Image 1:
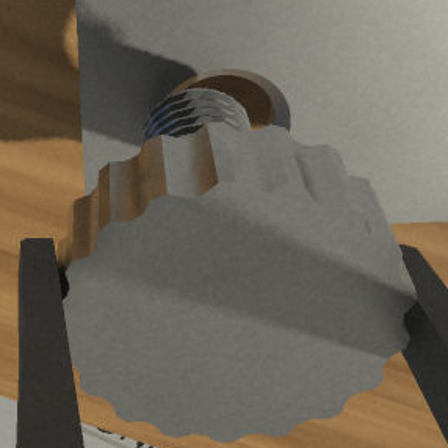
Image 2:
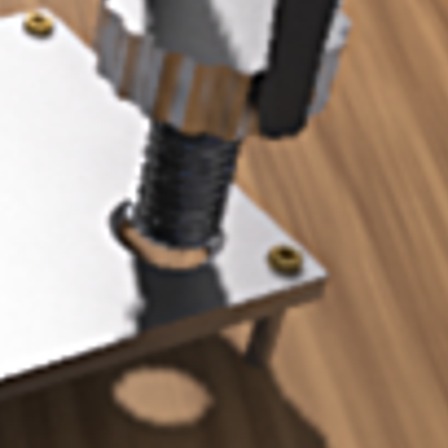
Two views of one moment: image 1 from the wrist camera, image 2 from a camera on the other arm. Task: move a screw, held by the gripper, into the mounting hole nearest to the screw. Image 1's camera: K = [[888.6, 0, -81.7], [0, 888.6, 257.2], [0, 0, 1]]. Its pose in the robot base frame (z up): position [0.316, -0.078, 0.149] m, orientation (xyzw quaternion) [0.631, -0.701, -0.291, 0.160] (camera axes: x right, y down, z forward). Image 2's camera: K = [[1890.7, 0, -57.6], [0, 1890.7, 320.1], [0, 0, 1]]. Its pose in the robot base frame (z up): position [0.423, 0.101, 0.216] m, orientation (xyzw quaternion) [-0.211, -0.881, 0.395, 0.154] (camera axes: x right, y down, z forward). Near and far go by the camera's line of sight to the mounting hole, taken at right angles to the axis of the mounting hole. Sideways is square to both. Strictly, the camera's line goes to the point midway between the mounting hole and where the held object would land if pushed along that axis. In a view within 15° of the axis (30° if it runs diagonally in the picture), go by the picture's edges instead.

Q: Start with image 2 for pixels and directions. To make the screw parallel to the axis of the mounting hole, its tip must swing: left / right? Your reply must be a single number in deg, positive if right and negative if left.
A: 0
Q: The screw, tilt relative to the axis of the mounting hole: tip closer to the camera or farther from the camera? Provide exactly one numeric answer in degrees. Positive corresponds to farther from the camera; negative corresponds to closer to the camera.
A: +1
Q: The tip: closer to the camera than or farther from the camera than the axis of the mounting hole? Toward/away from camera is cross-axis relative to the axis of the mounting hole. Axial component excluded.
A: Closer
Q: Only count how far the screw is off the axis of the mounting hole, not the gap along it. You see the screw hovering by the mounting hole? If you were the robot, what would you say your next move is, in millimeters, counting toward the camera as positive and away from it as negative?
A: -5.0 mm
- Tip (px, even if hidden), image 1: (194, 133)
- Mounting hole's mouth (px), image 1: (220, 129)
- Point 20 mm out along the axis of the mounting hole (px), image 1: (237, 201)
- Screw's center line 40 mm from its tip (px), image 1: (222, 304)
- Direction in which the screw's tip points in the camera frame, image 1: [0.16, -0.60, 0.78]
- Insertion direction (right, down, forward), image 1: [0.14, -0.61, 0.78]
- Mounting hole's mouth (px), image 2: (166, 229)
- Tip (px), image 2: (174, 224)
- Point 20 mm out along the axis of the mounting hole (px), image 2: (188, 134)
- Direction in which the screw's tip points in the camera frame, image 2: [-0.10, 0.75, 0.65]
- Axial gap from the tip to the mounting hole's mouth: 5.1 mm
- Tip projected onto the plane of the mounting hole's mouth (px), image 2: (168, 248)
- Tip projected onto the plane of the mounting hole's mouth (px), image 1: (190, 116)
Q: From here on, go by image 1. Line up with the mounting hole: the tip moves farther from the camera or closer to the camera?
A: Farther
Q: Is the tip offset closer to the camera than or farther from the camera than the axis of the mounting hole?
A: Closer
